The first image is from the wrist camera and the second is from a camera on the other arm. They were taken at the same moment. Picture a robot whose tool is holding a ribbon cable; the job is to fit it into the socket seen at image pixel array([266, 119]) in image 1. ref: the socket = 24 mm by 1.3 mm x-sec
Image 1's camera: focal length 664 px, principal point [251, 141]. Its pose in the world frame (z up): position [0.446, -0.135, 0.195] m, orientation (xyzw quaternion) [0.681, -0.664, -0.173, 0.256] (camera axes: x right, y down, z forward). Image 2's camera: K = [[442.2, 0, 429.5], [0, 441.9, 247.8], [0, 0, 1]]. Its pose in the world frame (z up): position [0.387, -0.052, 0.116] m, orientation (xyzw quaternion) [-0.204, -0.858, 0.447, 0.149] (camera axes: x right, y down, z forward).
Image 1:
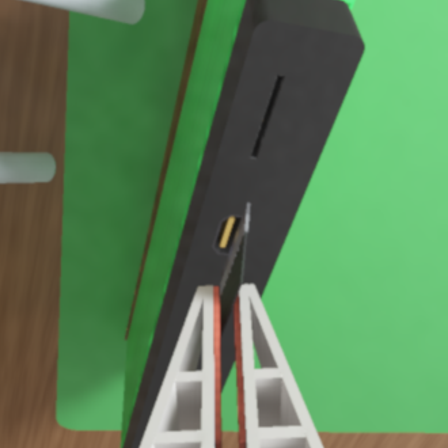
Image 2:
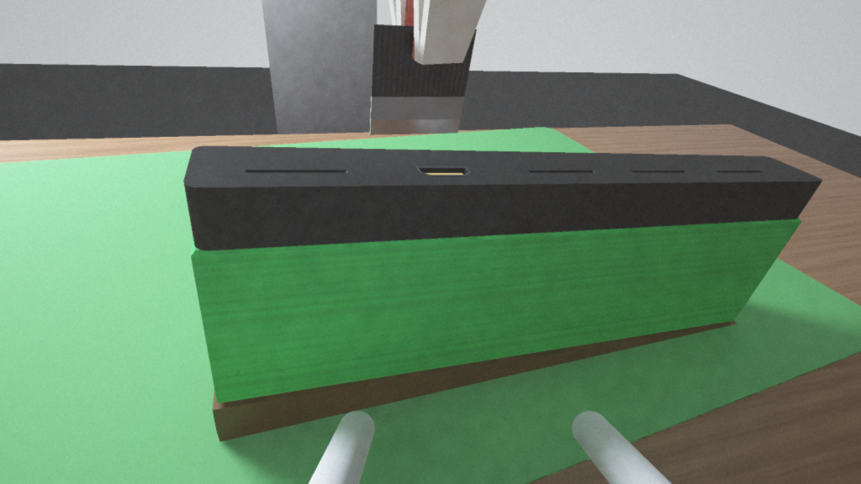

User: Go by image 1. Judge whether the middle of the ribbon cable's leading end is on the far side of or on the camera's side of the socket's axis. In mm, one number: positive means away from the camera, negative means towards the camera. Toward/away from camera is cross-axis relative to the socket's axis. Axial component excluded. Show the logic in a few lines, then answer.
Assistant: Image 1: leading end at [235, 238], socket at [266, 119]
Image 2: leading end at [414, 133], socket at [298, 171]
Let g be the gap along the axis, d the offset away from image 1's camera, and s the offset to the right in image 1
s ≈ -10.8 mm
In image 1 it looks 27.6 mm out along the axis: 0.62 g + 0.79 d + 0.04 s = 27.6
In image 2 it looks 10.5 mm out along the axis: 0.91 g + 0.16 d + 0.37 s = 10.5
Solving: g = 11.2 mm, d = 26.7 mm
Answer: 26.7
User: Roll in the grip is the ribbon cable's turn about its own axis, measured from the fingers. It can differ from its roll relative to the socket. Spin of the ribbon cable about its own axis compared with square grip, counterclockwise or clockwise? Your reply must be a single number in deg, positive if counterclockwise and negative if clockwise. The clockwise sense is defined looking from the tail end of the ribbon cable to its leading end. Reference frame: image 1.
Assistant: -16
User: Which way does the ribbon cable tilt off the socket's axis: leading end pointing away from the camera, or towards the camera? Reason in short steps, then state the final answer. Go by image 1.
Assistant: Leading end at [235, 238]
20 mm back along its center line: [229, 300]
If it were straight, that would be at [241, 306]
The difference has a component of 6.7 px towards the camera
At about 2.8 px/mm, that's 6.7 / 2.8 = 2.4 mm
Its tail end leans asin(2.4 / 20) = 7° that way, so its leading end points away from the camera
Answer: away
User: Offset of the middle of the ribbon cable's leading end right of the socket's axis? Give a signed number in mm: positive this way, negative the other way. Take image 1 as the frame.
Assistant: -10.8
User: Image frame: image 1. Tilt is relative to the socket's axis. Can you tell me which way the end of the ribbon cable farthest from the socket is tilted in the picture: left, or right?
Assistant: Left
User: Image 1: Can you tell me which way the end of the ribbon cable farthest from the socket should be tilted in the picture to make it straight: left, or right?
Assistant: Right
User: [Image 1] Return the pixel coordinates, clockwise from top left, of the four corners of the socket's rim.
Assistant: [277, 76], [283, 77], [255, 158], [250, 157]
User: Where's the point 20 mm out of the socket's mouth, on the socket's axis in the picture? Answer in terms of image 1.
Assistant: [276, 177]
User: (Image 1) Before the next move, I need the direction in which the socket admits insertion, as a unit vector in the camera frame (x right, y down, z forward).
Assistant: [-0.09, -0.63, 0.77]
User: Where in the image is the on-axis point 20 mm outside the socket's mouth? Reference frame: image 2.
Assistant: [296, 89]
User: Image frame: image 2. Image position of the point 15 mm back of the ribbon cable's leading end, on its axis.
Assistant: [421, 76]
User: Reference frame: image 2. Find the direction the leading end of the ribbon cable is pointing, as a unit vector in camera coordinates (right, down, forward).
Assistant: [-0.12, 0.73, 0.67]
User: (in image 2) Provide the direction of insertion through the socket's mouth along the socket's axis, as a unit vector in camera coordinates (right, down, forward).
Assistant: [-0.14, 0.83, 0.53]
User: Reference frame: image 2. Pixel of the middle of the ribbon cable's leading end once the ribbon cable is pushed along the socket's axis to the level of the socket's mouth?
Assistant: [409, 172]
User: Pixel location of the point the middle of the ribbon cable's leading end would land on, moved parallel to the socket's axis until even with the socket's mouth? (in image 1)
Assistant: [232, 206]
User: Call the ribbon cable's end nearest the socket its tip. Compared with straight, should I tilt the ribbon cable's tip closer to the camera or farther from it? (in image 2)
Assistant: Closer to the camera.
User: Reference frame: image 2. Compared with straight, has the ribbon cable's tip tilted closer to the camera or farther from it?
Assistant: Farther from the camera.
